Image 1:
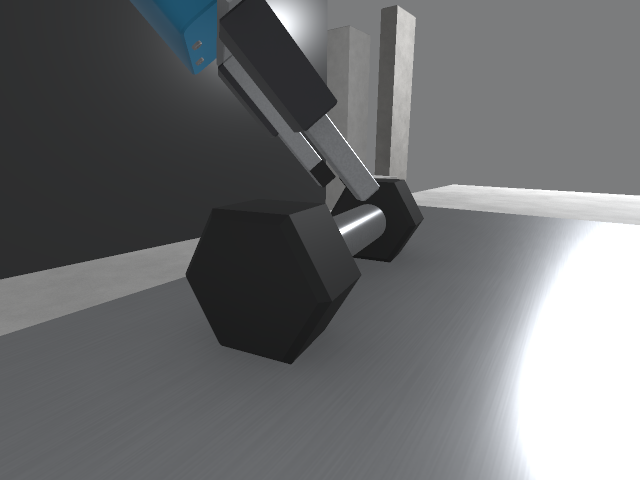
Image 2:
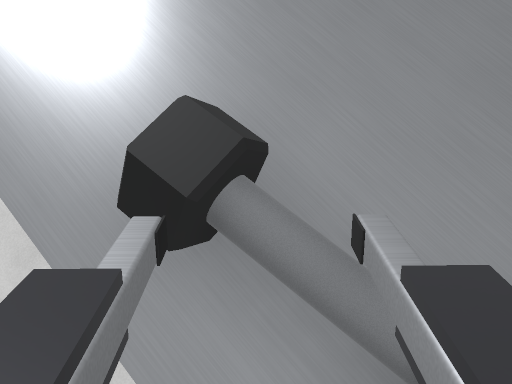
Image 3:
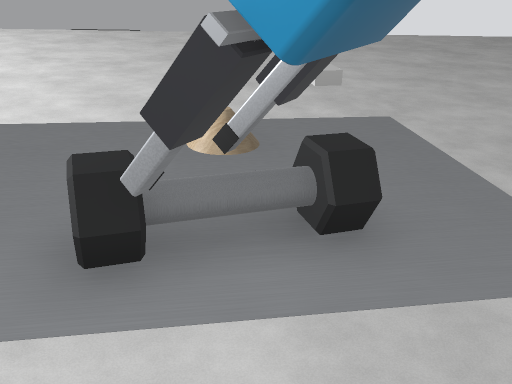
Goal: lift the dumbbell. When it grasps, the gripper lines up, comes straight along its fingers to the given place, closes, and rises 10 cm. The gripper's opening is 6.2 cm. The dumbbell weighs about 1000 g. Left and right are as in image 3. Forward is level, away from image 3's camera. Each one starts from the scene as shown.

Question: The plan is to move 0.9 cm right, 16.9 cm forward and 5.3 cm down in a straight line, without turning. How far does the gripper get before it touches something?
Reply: About 1.5 cm

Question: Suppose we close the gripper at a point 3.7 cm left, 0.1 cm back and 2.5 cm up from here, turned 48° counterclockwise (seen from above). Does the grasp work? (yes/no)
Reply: no

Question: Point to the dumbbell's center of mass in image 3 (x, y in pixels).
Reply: [228, 194]

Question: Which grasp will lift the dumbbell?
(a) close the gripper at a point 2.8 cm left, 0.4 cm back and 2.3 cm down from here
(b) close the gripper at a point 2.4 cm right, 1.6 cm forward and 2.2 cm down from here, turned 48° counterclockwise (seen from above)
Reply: (b)

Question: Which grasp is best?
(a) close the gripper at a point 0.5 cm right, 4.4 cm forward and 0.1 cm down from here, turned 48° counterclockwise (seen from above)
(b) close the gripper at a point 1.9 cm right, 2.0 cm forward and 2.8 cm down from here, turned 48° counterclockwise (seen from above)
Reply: (b)

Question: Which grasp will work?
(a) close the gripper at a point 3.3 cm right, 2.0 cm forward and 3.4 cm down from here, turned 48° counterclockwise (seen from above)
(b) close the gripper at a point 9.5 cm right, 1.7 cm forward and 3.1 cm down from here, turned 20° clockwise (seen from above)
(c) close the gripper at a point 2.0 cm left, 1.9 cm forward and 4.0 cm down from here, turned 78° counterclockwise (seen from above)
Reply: (a)

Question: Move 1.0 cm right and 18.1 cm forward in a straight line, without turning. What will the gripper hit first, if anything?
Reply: Nothing
